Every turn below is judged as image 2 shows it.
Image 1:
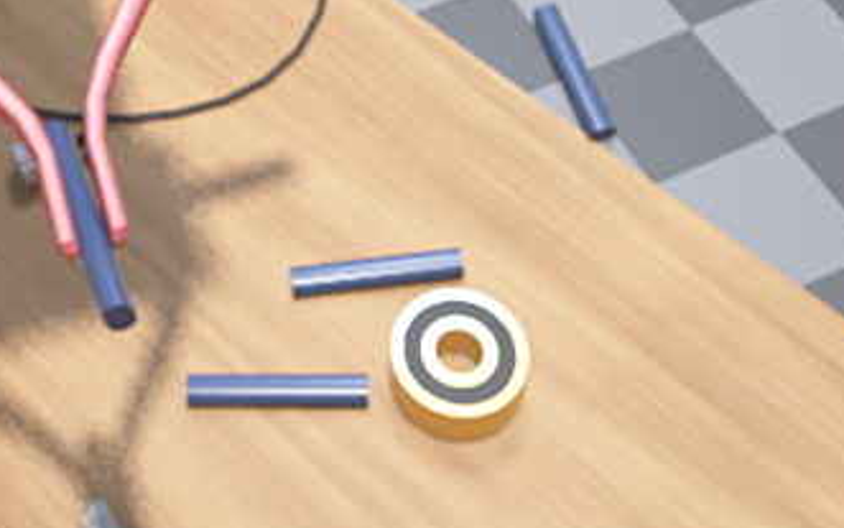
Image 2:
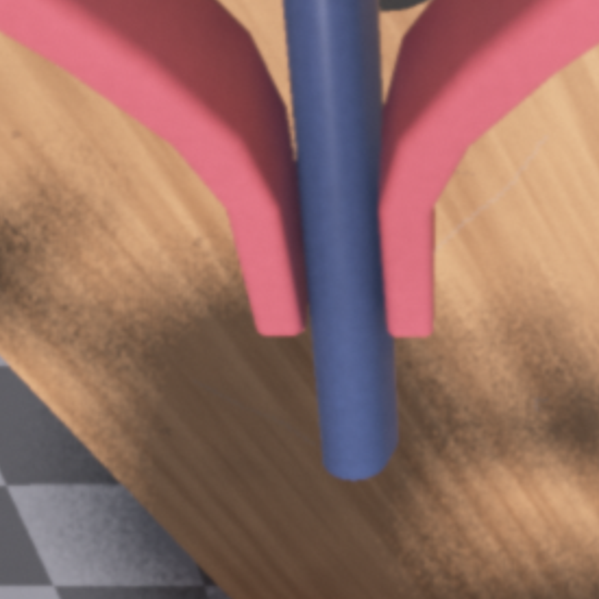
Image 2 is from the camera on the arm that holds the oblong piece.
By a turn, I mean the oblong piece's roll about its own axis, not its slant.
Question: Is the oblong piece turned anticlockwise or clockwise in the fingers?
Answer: Clockwise
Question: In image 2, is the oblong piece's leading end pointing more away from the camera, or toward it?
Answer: Away
